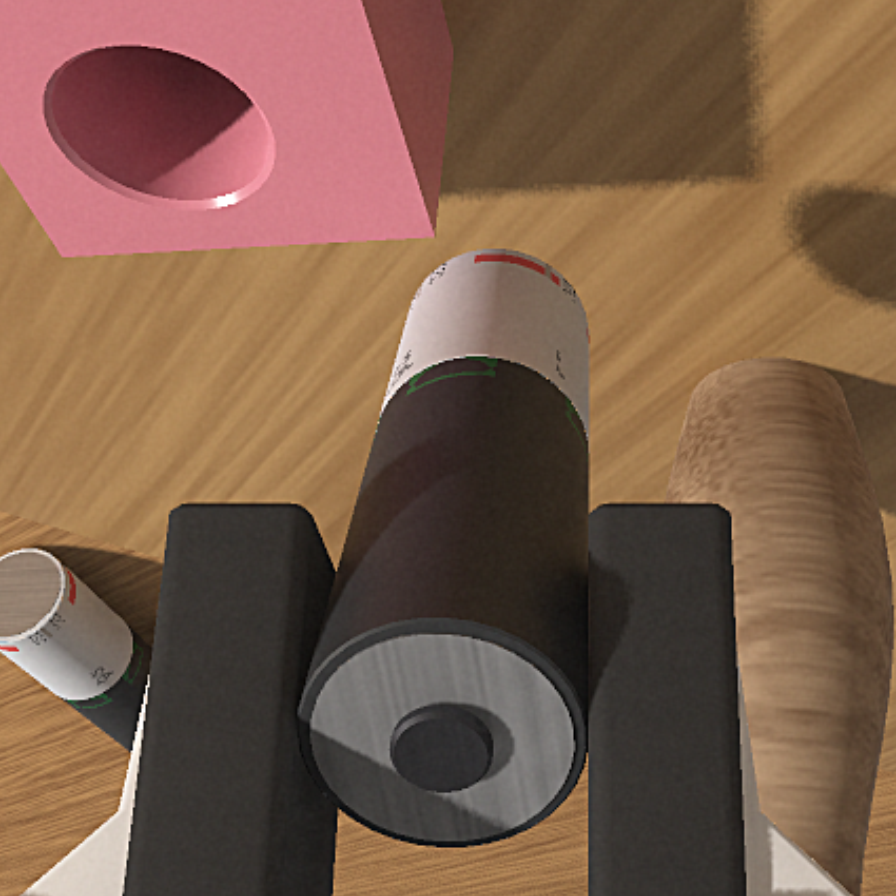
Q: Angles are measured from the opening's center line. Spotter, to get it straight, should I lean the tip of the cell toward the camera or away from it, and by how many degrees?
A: Toward the camera, 30°

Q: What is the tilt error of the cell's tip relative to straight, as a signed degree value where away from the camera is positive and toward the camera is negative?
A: +30°

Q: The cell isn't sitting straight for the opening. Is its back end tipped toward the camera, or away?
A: Toward

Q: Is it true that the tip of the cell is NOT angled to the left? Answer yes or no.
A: yes

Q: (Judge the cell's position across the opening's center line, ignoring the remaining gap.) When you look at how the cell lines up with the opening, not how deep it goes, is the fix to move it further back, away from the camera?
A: No

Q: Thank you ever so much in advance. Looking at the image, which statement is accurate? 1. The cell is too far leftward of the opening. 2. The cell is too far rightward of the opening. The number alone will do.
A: 2

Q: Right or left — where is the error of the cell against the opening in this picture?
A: Right
